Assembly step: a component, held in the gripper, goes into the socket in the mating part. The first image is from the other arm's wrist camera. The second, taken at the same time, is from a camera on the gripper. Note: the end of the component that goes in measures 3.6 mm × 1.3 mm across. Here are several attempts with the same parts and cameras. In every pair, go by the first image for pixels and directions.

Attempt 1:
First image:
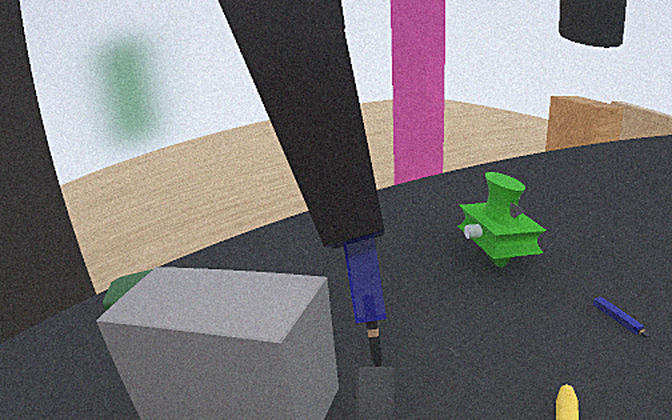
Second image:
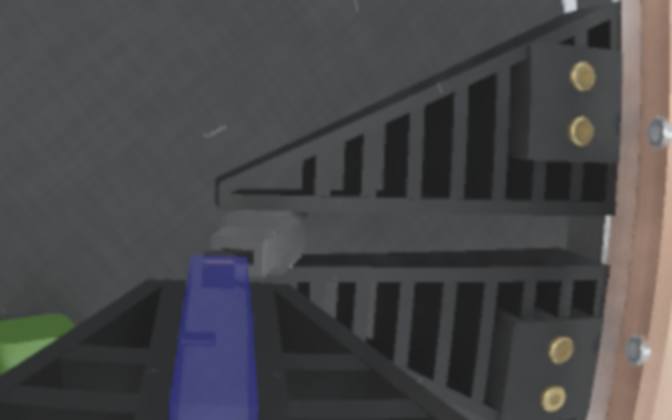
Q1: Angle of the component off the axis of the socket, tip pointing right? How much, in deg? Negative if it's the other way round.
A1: 8
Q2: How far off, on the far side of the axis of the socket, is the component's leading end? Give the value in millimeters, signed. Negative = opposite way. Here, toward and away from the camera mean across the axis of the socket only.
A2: 2
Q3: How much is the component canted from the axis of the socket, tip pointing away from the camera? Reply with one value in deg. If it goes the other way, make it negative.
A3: 16
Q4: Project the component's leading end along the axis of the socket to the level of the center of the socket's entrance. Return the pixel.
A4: [378, 368]

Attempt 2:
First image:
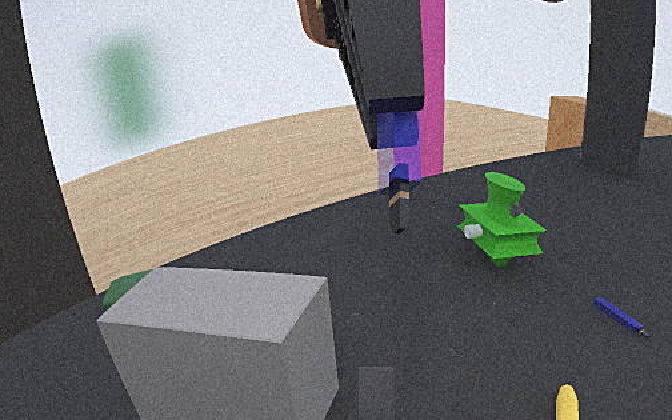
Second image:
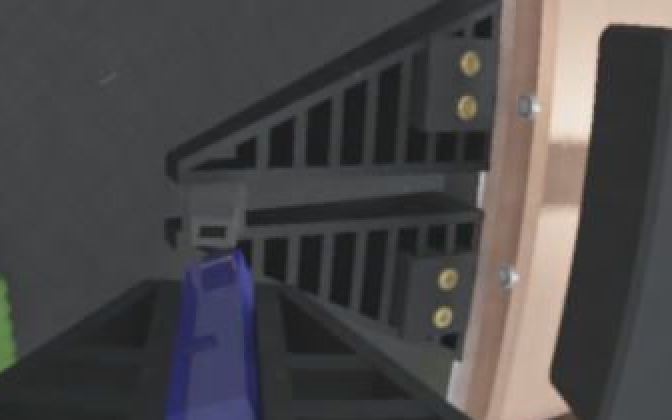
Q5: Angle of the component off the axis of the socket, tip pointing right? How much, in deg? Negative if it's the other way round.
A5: 0
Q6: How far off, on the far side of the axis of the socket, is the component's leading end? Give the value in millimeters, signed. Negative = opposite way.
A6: -1
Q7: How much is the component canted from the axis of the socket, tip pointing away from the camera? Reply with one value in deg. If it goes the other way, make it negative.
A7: 0
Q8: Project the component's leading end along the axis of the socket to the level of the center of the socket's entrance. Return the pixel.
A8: [400, 367]

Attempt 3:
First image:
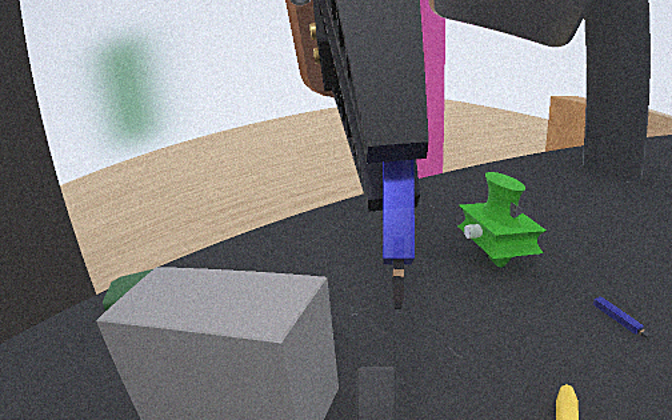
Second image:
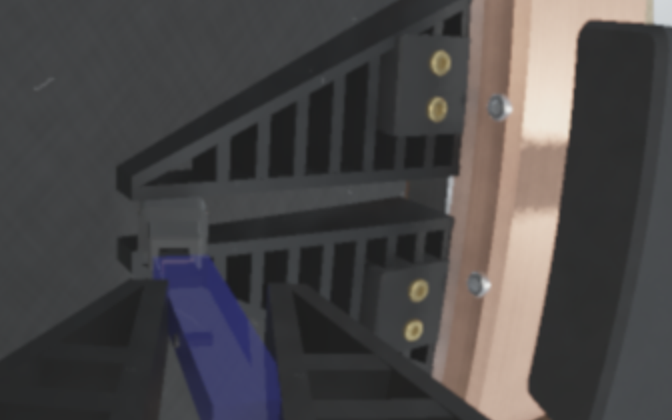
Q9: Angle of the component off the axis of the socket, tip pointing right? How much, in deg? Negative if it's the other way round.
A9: 0
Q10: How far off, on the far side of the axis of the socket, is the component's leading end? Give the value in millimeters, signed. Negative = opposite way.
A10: 1
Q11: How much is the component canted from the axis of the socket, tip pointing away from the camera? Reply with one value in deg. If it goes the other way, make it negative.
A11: 7
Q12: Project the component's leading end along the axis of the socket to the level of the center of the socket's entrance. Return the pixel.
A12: [398, 368]

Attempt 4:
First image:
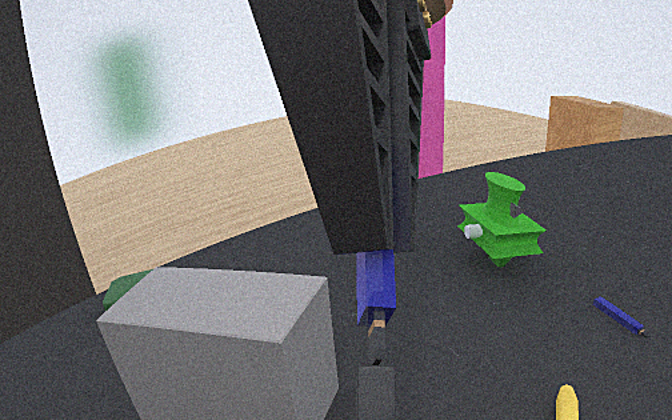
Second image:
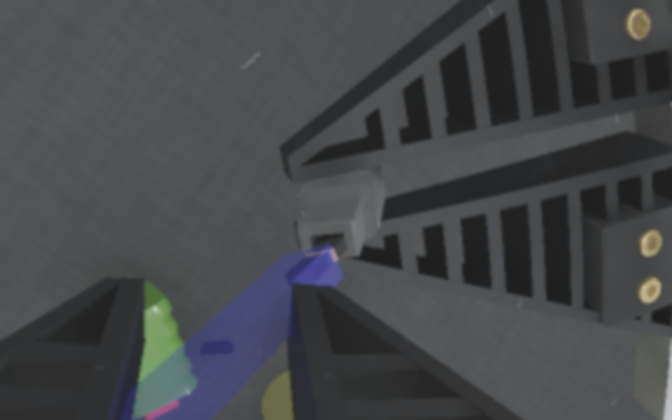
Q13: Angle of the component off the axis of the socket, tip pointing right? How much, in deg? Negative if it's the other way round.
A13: 1
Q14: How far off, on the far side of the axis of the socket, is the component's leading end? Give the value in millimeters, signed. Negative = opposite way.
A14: -1
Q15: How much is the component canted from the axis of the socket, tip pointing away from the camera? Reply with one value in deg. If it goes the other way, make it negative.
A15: -17
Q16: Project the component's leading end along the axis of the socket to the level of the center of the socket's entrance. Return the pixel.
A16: [377, 367]

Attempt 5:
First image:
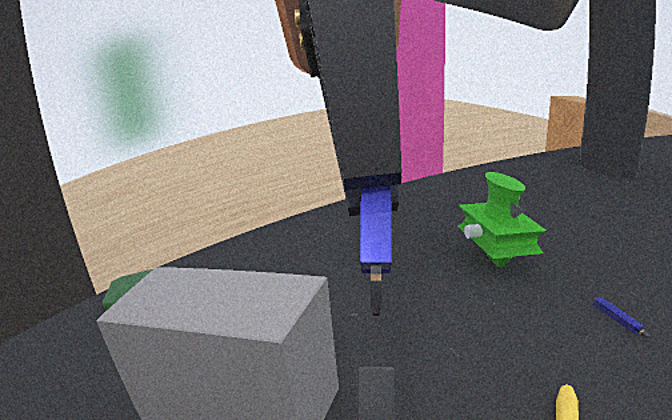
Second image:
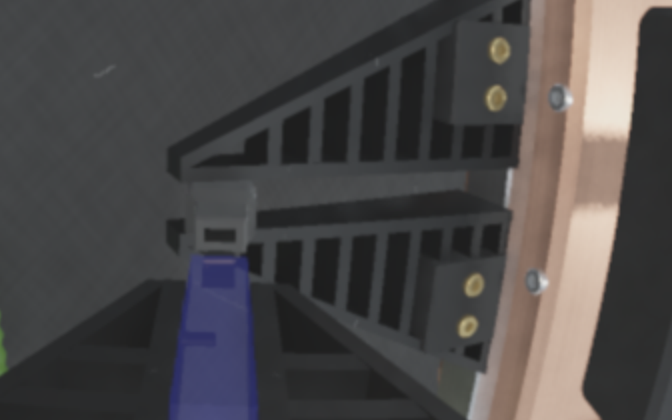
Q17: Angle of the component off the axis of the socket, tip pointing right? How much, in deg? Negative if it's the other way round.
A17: 0
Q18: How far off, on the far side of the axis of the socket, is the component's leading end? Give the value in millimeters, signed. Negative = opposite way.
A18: 0
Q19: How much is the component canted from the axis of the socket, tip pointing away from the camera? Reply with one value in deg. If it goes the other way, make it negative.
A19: 0
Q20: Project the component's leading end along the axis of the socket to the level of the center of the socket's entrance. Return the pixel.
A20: [376, 367]
